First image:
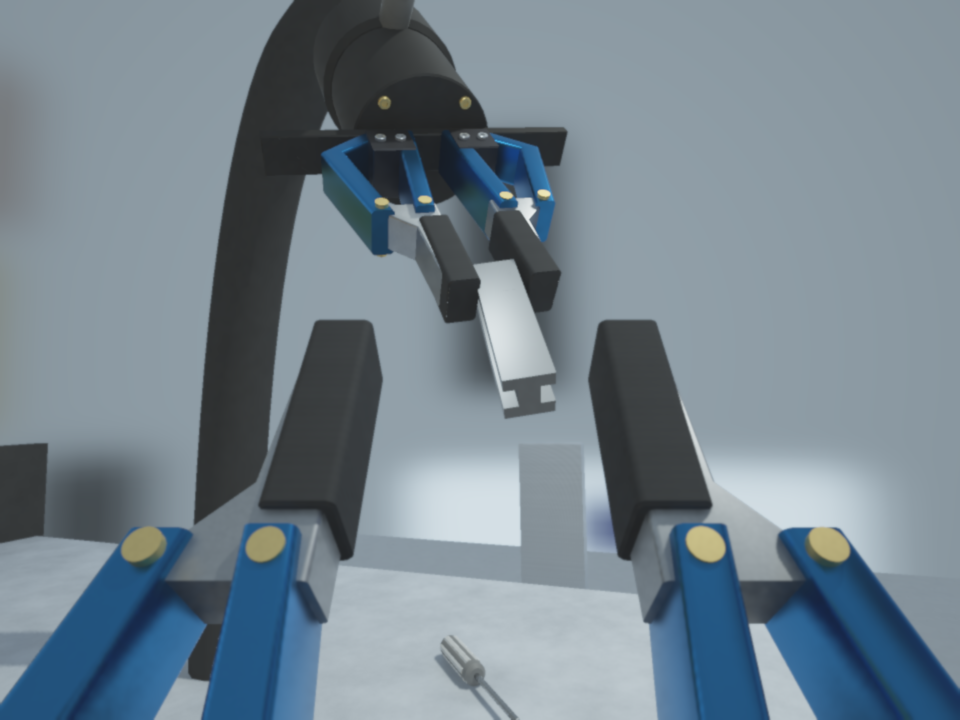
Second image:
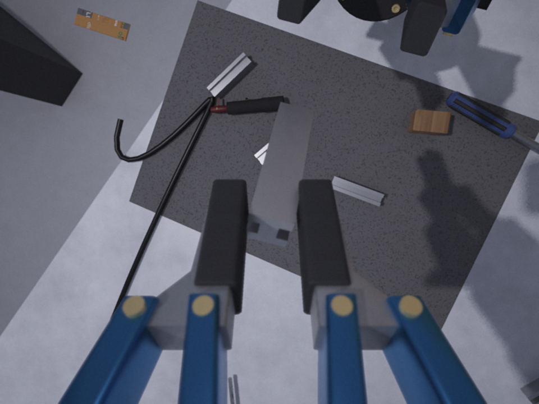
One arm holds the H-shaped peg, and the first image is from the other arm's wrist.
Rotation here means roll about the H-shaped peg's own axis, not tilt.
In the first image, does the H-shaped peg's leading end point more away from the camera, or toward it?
Toward
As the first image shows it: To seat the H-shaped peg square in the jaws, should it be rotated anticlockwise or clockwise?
Clockwise
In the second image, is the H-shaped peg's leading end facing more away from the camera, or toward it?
Away
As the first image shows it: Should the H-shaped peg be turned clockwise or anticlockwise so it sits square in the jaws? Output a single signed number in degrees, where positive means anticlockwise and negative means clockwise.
-9
